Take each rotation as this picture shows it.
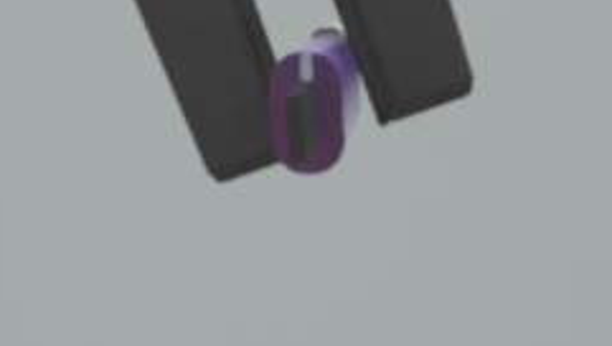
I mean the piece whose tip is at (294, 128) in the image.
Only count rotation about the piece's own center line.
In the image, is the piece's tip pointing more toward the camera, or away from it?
toward

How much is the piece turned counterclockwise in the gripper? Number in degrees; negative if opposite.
-16
